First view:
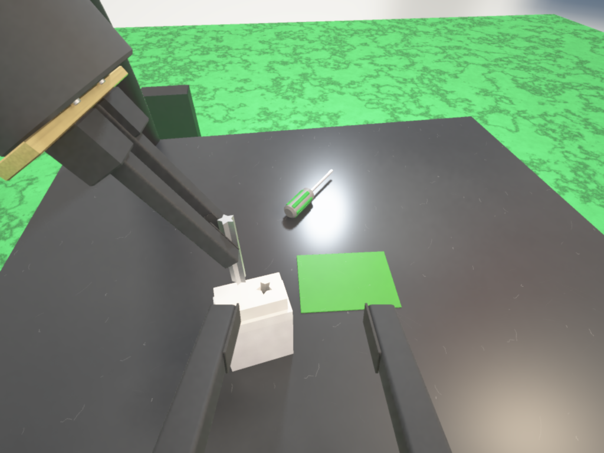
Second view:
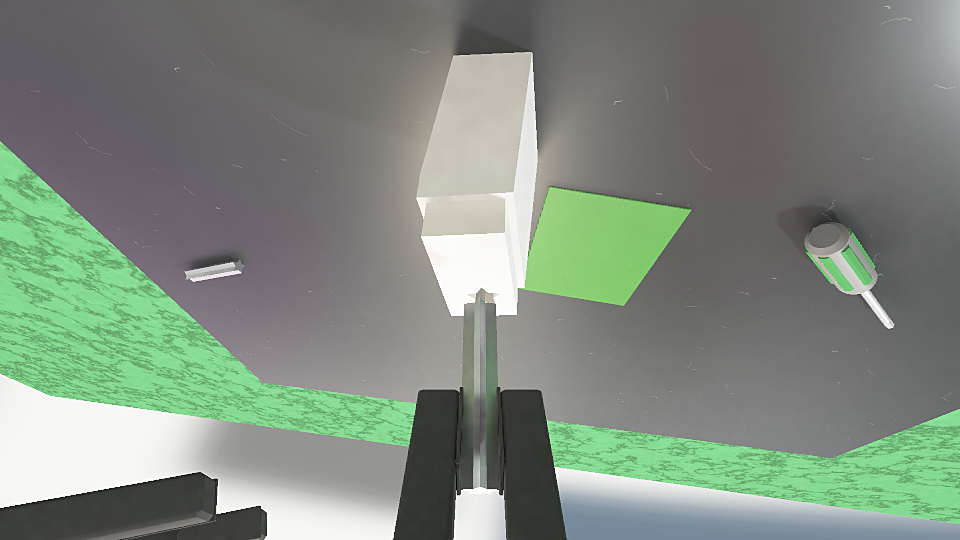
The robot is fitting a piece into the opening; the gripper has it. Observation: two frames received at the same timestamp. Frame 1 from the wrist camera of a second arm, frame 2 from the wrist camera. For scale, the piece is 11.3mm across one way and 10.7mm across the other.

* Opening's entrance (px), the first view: [264, 287]
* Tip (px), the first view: [239, 279]
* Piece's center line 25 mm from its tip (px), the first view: [234, 257]
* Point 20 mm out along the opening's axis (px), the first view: [262, 271]
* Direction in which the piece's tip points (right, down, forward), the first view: [0.03, 0.78, 0.63]
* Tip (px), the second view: [479, 306]
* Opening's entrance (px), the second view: [483, 296]
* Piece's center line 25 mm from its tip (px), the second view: [479, 373]
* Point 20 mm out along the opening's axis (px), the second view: [481, 342]
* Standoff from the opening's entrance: 14.6 mm
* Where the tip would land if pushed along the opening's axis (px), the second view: [482, 271]
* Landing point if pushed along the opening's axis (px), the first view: [242, 291]

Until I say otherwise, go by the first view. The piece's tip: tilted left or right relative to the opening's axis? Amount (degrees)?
0.4° right

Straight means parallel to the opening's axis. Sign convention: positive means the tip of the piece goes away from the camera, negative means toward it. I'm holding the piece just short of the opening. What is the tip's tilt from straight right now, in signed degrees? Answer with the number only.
-3.0

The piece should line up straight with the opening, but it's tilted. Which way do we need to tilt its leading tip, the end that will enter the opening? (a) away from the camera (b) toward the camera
a

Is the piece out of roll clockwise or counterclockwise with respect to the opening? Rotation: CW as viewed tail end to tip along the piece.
Clockwise

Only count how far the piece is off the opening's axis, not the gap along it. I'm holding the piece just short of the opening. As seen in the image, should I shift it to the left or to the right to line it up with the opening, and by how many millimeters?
To the right, 18.1 mm

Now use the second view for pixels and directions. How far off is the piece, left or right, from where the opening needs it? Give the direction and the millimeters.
1.2 mm left

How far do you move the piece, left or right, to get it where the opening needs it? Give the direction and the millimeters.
1.2 mm right

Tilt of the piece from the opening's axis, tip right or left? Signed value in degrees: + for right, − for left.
-2.9
